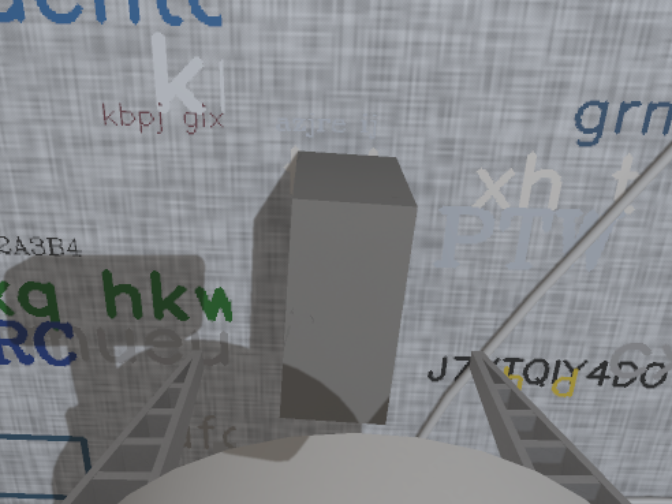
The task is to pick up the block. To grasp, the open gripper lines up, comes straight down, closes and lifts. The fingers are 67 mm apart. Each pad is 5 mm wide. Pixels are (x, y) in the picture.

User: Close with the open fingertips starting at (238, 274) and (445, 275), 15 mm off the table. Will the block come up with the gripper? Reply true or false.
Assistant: true
